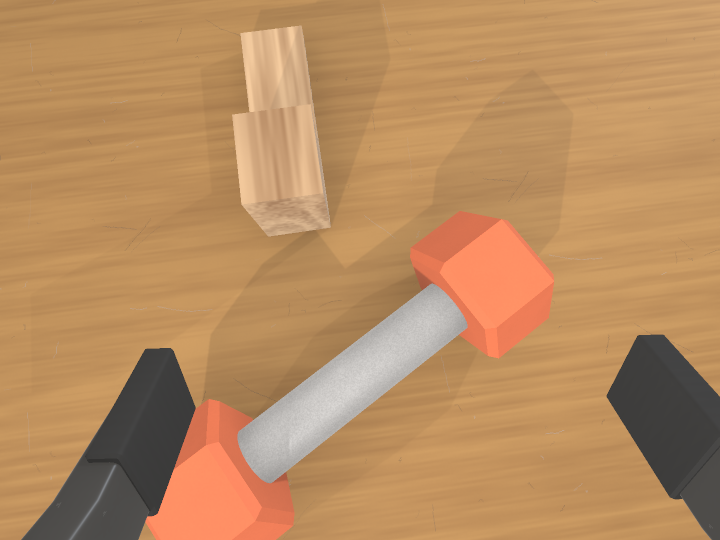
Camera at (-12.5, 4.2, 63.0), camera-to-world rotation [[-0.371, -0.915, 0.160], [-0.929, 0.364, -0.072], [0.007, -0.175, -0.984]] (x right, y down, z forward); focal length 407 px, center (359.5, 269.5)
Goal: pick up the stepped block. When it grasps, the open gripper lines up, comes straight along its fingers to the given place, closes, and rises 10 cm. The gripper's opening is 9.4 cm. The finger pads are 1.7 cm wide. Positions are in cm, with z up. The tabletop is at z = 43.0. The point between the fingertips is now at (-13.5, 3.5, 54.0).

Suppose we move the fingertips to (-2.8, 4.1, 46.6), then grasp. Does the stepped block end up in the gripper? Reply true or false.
true

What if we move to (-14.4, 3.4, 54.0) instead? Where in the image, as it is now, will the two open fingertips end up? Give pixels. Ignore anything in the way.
(202, 422) and (642, 408)

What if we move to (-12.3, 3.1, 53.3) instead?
(197, 324) and (592, 314)

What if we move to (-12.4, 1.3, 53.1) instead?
(272, 300) and (652, 290)

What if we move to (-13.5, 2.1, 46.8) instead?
(296, 349) and (534, 342)
